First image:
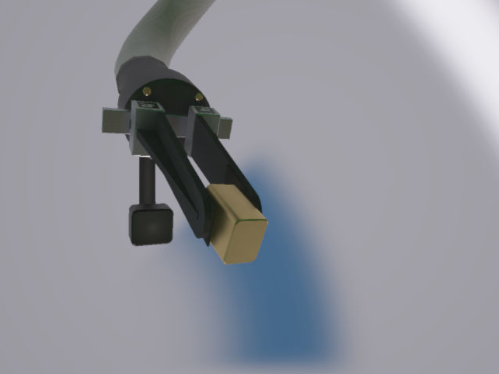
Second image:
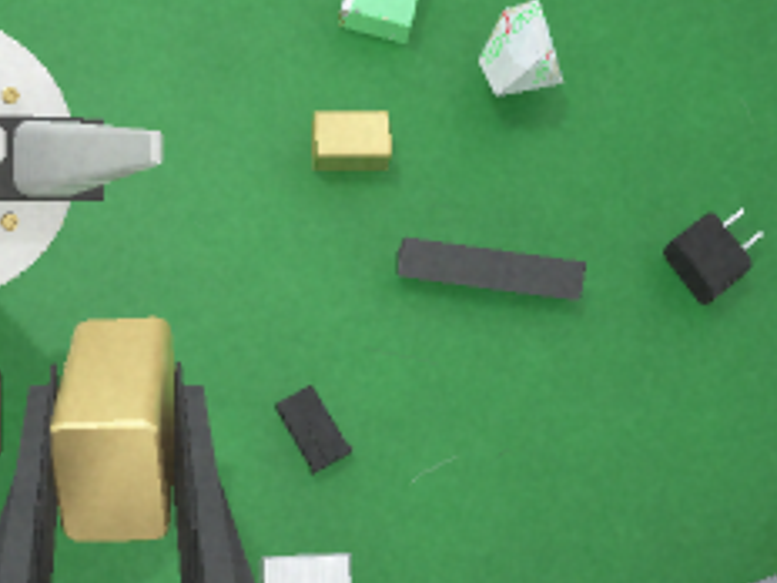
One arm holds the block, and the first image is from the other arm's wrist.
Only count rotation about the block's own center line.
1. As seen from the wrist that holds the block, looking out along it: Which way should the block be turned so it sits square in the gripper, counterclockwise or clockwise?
Clockwise
